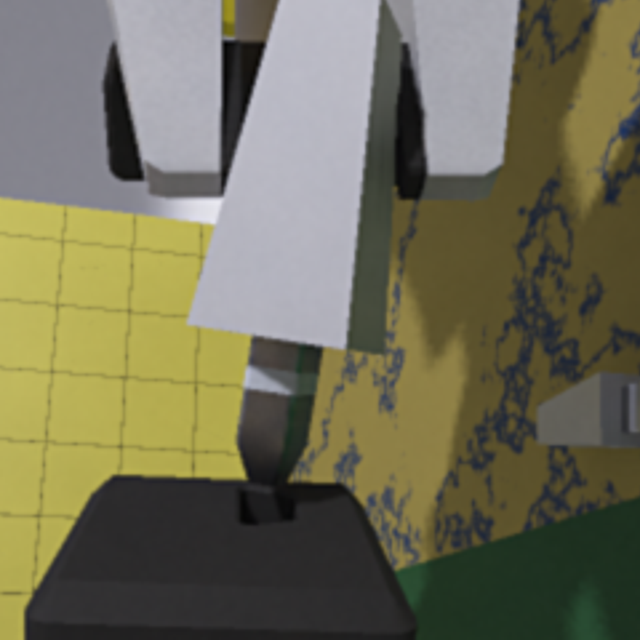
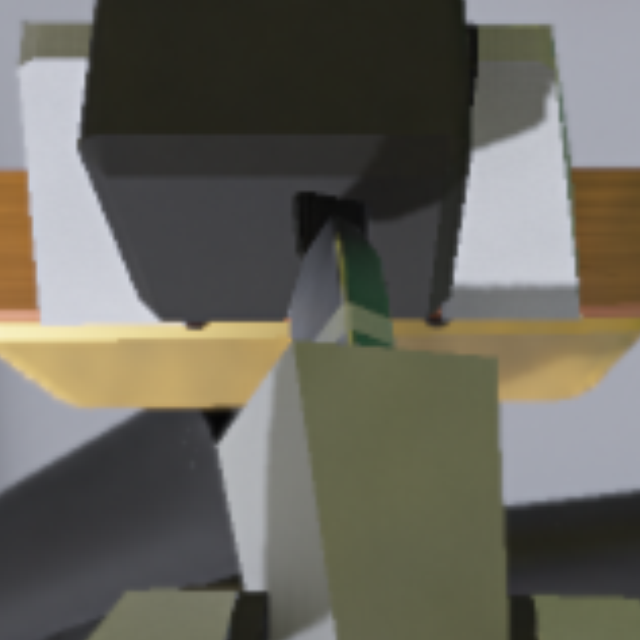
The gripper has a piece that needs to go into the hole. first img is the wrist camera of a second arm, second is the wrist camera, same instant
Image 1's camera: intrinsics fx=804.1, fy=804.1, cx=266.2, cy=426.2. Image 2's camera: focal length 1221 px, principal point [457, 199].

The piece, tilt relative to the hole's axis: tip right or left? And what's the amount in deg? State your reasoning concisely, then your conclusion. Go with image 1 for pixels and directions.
Tip at [269, 481]
30 mm back along its center line: [317, 186]
If it were straight, that would be at [286, 178]
The difference has a component of 32.0 px right
At about 10.33 px/mm, that's 32.0 / 10.33 = 3.1 mm
Its rear end leans asin(3.1 / 30) = 6° that way, so its tip points left
=> Left, 6 degrees
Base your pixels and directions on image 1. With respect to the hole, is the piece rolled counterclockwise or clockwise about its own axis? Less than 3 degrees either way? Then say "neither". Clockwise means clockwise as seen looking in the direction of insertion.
Clockwise
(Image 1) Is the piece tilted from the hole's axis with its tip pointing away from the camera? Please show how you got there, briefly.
If it were straight, the piece would be seen about 73° from end-on
It's seen about 80° from end-on
Its rear end leans 80 - 73 = 7° away from the camera, so its tip points towards the camera
=> No
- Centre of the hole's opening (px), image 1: [268, 504]
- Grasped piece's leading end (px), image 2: [333, 237]
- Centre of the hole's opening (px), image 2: [333, 227]
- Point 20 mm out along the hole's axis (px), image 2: [331, 466]
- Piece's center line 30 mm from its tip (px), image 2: [378, 612]
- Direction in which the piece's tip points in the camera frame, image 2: [-0.16, -0.82, 0.55]
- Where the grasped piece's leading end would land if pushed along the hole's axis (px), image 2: [334, 217]
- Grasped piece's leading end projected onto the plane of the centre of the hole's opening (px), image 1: [268, 498]
